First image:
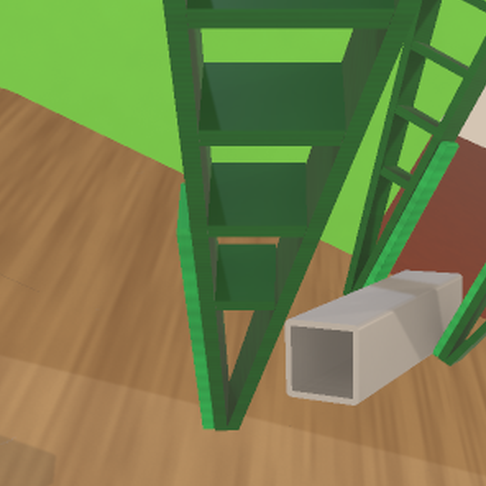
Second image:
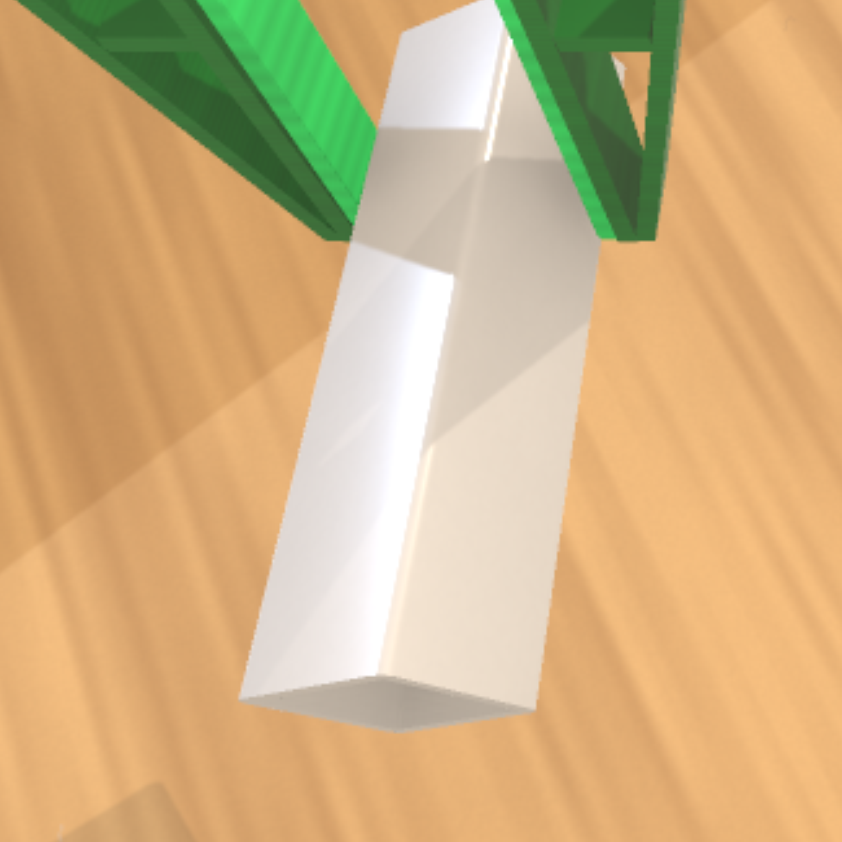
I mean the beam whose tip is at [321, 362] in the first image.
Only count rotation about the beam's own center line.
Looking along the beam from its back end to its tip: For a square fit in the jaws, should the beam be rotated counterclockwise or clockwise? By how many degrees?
counterclockwise, 28 deg

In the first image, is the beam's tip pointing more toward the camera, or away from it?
toward
